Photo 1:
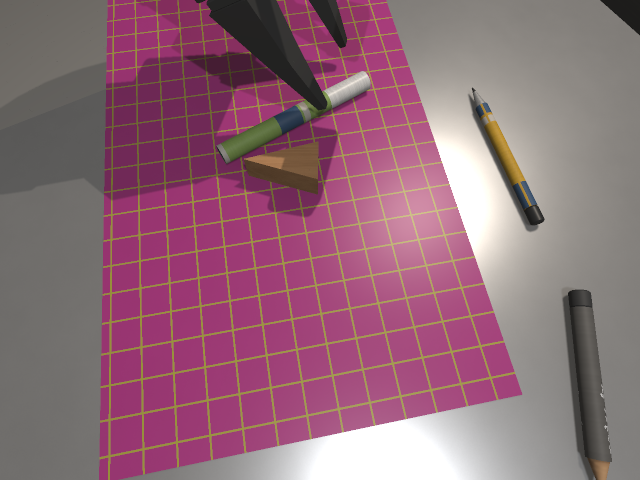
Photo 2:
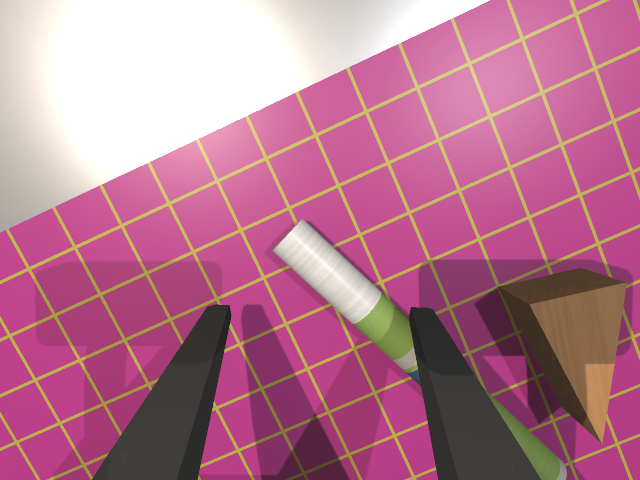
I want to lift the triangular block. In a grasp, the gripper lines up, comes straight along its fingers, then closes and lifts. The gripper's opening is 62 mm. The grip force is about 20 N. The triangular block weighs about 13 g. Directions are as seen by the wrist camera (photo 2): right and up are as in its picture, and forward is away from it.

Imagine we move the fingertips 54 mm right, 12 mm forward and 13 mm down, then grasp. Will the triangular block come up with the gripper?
No.

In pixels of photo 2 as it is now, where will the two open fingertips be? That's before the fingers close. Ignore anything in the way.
[380, 339] and [545, 341]

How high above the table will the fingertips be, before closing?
9 mm

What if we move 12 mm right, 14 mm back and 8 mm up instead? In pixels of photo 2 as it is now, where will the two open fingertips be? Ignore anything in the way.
[259, 291] and [458, 294]
